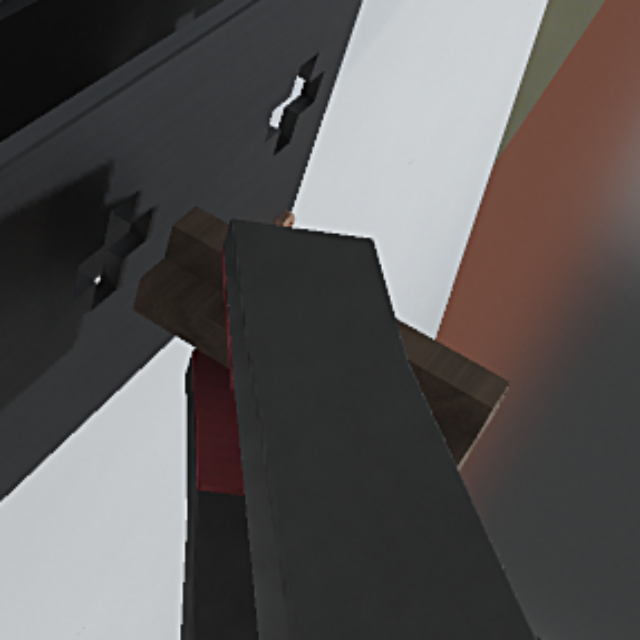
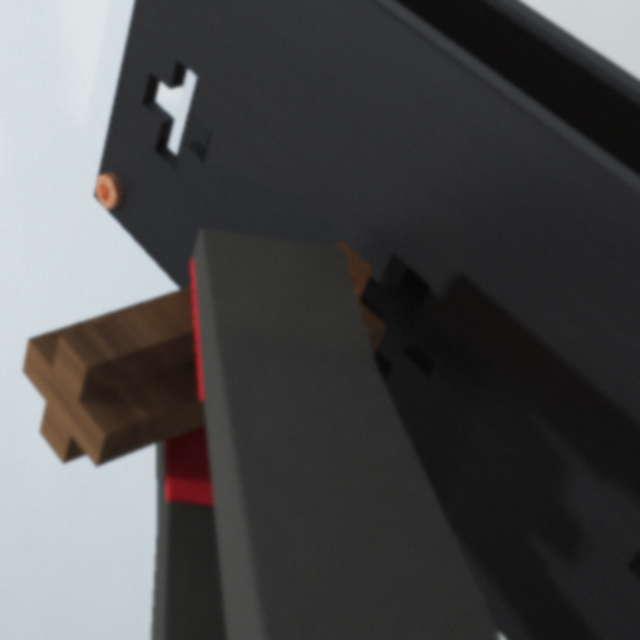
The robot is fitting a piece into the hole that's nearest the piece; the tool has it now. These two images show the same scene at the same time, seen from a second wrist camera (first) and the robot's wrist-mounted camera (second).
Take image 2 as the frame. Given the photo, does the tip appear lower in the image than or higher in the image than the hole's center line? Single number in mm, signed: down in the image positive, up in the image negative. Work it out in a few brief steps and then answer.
Tip at (337, 302), hole at (392, 319)
Gap along the axis ≈ 6.3 mm
Pushed straight in, it lands at (370, 290)
Its miss has a component of 35.3 px up in the image
Scale that way ≈ 7.21 px/mm
Offset = 35.3 / 7.21 = 4.9 mm
Answer: -4.9

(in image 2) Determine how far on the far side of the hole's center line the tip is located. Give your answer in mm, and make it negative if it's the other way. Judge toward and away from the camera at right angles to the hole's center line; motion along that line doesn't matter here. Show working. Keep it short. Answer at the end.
Image 2: tip at (337, 302), hole at (392, 319)
Image 1: tip at (171, 263), hole at (113, 252)
Let g be the gap along the axis, d the offset away from image 2's camera, and s the offset downward in image 2
s ≈ -4.9 mm
In image 2 it looks 5.9 mm out along the axis: 0.73 g + 0.68 d + 0.01 s = 5.9
In image 1 it looks -2.6 mm across the axis (down is positive): -0.99 d + 0.15 s = -2.6
Solving: g = 6.4 mm, d = 1.9 mm
Answer: 1.9

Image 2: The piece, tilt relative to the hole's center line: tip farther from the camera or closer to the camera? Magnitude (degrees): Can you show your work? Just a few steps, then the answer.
If it were straight, the piece would be seen about 49° from end-on
It's seen about 49° from end-on
Its rear end leans 49 - 49 = 0°
Answer: 0°
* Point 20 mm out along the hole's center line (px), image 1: (240, 326)
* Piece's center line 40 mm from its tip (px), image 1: (435, 418)
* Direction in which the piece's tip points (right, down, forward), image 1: [-0.80, -0.50, 0.33]
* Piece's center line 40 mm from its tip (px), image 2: (99, 388)
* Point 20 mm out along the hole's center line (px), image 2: (284, 361)
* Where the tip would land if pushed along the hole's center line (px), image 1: (133, 242)

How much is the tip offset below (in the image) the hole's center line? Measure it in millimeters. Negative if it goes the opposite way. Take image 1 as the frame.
-2.6

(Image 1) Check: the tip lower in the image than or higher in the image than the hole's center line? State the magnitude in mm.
Higher, 2.6 mm
